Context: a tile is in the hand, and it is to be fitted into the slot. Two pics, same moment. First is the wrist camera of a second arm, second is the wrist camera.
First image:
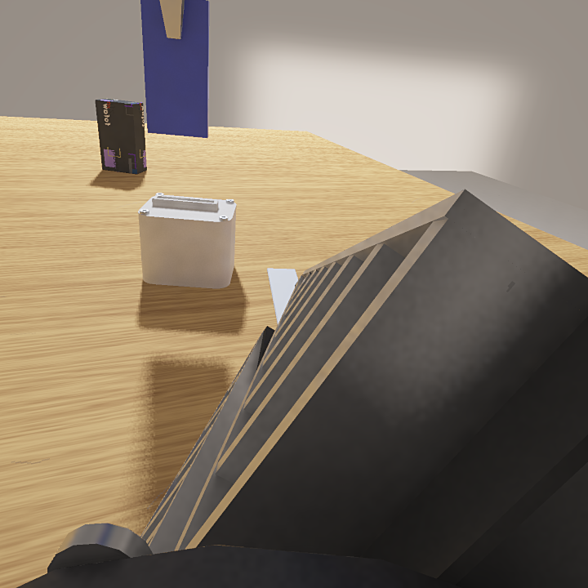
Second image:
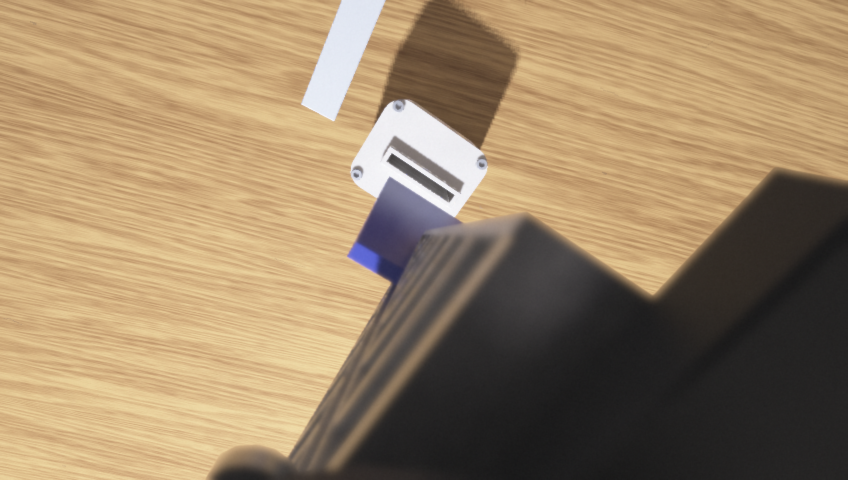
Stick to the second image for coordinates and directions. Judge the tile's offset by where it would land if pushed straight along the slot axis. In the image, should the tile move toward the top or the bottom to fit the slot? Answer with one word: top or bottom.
top

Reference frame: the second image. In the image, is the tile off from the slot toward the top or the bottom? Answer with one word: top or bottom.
bottom

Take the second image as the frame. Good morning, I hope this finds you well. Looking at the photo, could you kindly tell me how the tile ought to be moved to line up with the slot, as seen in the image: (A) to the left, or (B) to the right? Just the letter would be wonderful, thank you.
A

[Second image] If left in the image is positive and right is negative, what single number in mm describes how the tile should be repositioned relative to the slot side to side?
+3 mm

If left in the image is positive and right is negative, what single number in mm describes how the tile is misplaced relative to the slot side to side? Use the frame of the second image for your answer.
-3 mm
